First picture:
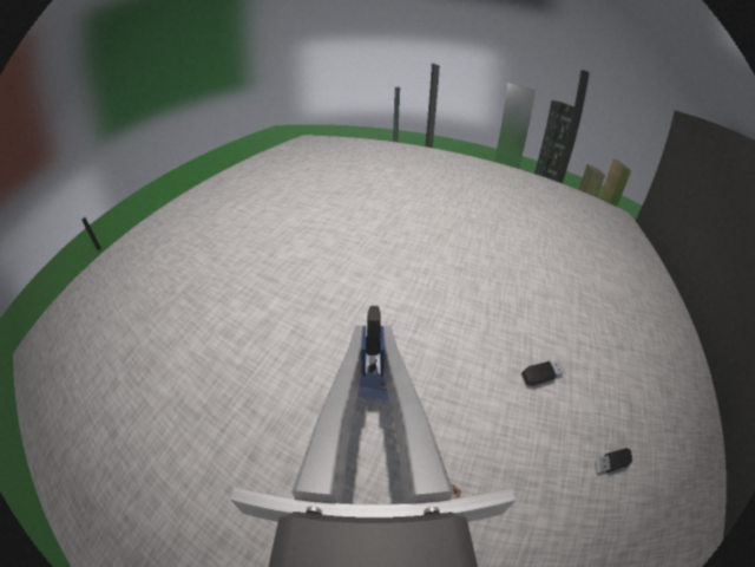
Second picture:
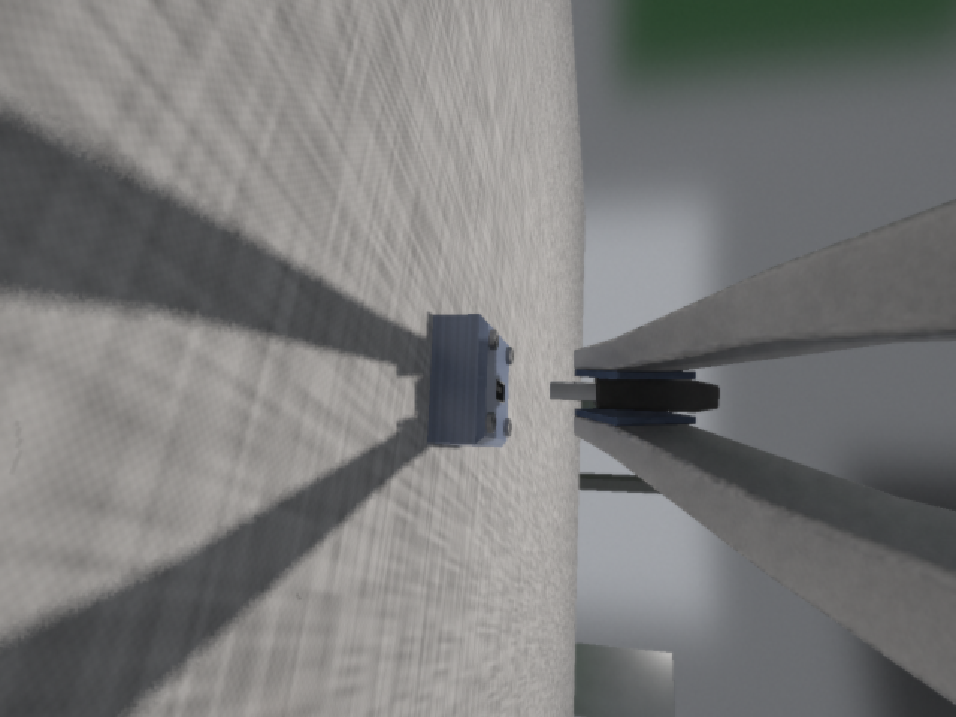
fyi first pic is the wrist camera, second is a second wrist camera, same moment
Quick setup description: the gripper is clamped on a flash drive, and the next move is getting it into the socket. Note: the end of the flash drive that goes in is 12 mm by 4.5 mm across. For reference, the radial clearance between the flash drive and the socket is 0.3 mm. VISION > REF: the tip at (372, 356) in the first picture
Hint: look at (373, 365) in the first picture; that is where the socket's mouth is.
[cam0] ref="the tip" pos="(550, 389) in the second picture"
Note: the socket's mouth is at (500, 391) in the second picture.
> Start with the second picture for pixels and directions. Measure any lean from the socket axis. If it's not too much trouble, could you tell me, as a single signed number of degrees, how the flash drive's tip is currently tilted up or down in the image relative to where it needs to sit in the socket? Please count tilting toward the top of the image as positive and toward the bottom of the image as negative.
+2°
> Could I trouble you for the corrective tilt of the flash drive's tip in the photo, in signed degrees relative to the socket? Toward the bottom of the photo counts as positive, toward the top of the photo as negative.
+2°
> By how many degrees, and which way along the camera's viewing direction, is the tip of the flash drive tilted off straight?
5° toward the camera
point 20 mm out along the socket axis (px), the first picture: (373, 351)
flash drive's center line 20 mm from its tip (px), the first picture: (373, 337)
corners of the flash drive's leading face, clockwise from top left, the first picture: (368, 349), (375, 349), (375, 363), (368, 363)
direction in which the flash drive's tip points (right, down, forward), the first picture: [-0.05, 0.78, 0.62]
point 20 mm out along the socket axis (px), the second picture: (574, 392)
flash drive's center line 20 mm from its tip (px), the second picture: (626, 392)
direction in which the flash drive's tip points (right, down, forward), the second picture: [-0.99, -0.03, 0.13]
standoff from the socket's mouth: 14 mm
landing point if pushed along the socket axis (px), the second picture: (500, 389)
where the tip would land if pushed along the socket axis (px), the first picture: (372, 365)
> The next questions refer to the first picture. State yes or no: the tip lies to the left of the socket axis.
yes
